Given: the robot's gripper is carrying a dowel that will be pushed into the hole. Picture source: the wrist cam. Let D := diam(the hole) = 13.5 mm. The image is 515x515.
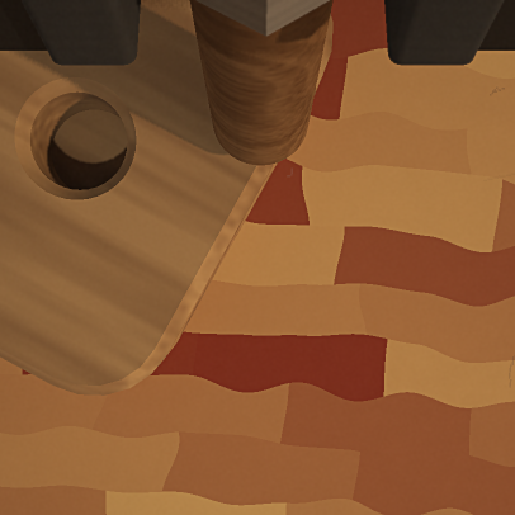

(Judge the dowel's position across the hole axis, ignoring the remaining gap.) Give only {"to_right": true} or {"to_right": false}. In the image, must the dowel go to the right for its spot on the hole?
{"to_right": false}
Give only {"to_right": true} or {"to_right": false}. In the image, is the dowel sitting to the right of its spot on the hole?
{"to_right": true}
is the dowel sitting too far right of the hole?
yes
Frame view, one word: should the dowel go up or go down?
down
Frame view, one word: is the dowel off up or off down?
up
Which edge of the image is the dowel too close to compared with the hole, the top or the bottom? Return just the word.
top
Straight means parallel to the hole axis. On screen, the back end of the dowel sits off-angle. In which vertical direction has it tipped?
Up
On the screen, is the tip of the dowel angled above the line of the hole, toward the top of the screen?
No
